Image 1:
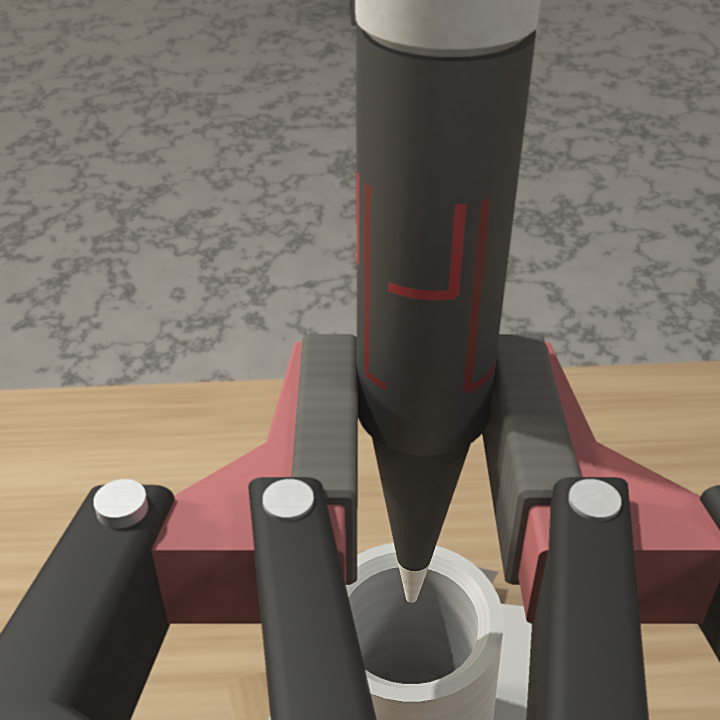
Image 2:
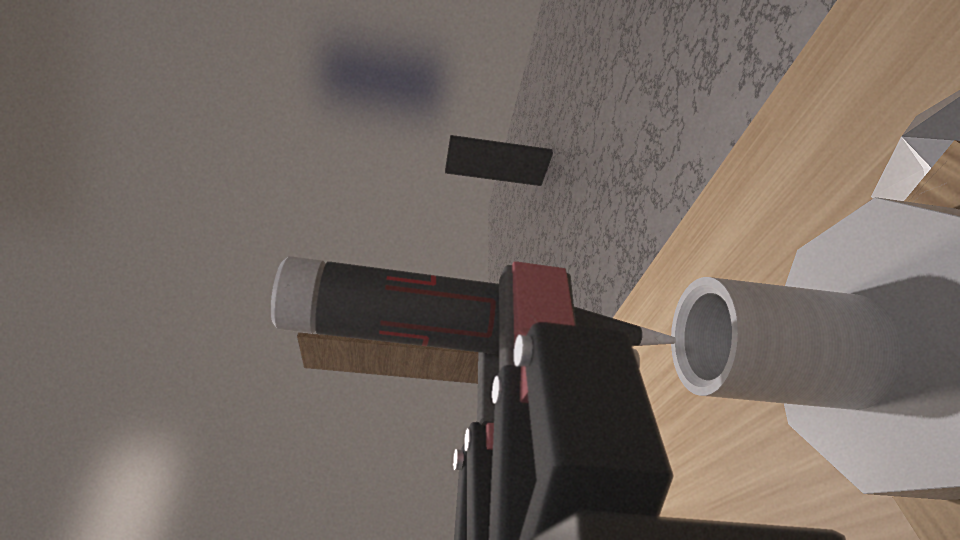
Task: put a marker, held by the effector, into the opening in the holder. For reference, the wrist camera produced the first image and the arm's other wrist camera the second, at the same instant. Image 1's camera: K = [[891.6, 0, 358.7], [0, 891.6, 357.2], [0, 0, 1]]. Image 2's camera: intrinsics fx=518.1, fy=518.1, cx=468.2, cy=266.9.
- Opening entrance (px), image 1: (409, 615)
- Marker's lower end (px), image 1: (411, 598)
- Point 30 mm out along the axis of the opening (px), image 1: (409, 472)
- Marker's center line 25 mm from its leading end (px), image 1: (419, 473)
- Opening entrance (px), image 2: (700, 335)
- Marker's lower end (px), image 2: (674, 340)
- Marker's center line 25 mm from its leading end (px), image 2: (569, 327)
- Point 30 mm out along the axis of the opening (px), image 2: (576, 322)
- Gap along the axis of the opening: 7 mm
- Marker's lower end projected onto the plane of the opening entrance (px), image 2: (703, 343)
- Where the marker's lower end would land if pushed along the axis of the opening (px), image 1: (411, 628)
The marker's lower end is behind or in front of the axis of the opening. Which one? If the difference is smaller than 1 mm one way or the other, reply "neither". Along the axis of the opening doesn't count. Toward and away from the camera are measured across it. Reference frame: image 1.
In front
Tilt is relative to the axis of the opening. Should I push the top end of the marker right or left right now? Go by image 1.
Left
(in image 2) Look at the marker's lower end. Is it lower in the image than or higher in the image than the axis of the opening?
Lower
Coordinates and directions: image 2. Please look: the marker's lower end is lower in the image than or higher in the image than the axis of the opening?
Lower
